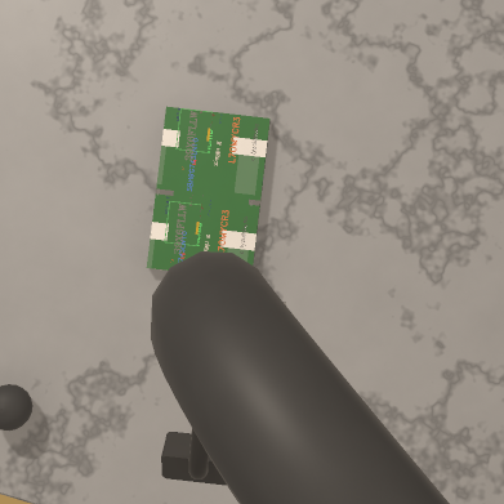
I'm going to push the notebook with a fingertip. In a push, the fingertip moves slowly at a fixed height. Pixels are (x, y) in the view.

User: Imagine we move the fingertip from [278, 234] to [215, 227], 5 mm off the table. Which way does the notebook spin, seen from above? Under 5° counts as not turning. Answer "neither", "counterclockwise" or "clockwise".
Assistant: clockwise
